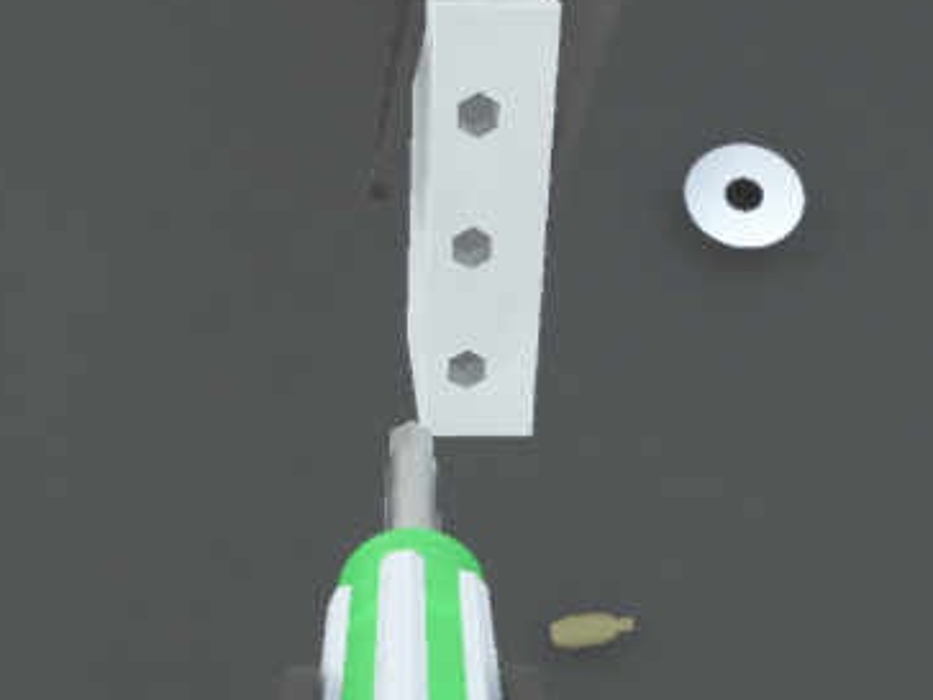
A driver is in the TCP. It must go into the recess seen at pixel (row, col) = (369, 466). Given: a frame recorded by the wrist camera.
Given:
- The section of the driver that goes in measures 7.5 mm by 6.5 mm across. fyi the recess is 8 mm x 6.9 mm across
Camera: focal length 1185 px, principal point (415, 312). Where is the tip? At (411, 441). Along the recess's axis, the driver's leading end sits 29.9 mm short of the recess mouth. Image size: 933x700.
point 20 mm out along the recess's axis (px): (479, 422)
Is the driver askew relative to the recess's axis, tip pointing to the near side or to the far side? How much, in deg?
6 deg to the far side
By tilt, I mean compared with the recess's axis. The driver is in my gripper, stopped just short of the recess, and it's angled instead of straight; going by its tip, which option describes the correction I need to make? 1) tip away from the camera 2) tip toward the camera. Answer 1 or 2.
2
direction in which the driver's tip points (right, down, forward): [-0.01, -0.30, 0.95]
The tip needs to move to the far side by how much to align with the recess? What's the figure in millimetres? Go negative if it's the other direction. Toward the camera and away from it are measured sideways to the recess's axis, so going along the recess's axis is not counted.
4
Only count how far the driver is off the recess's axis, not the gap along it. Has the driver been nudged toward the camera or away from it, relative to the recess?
Toward it
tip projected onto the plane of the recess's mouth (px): (401, 360)
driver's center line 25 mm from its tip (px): (411, 514)
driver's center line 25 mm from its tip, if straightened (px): (422, 529)
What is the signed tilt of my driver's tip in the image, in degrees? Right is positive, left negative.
2°
